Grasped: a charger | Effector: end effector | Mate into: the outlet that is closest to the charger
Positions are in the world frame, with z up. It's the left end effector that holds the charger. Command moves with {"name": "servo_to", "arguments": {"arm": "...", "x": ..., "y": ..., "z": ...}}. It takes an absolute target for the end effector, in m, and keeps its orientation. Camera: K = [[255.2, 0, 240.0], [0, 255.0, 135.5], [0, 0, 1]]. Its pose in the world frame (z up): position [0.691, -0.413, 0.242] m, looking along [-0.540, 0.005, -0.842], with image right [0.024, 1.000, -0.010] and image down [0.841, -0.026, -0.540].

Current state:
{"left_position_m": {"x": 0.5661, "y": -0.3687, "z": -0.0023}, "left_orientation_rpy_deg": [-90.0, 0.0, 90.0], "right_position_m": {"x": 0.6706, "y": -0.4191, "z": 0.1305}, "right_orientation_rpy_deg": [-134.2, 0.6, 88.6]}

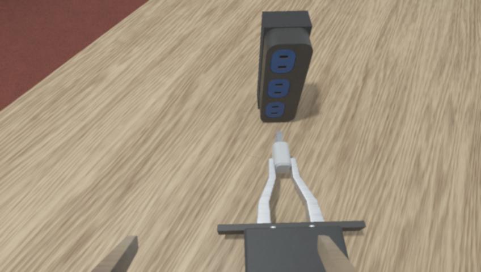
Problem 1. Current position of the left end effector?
{"x": 0.5661, "y": -0.3687, "z": -0.0023}

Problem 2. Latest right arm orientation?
[-134.2, 0.6, 88.6]

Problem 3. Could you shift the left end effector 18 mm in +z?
{"name": "servo_to", "arguments": {"arm": "left", "x": 0.5661, "y": -0.3687, "z": 0.0157}}
